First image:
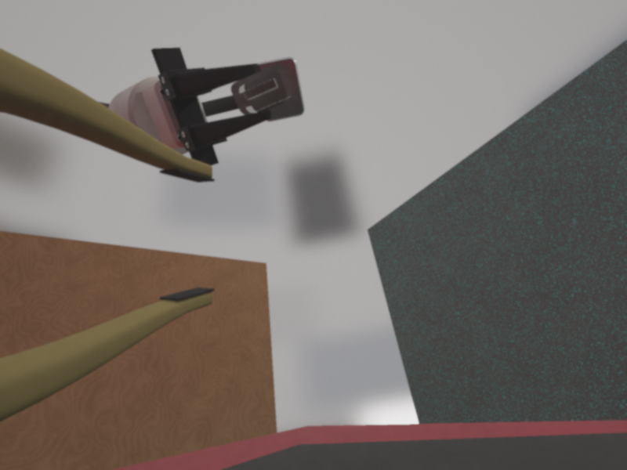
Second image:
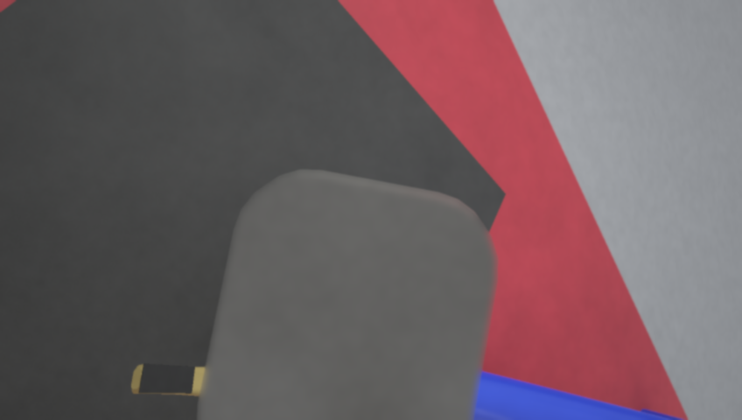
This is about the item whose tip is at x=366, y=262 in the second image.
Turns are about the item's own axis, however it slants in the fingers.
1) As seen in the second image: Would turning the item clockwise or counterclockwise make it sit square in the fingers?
counterclockwise

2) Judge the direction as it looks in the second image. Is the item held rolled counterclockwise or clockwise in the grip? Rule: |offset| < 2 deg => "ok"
clockwise

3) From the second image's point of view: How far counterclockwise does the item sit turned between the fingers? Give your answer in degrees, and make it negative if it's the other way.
-10.0
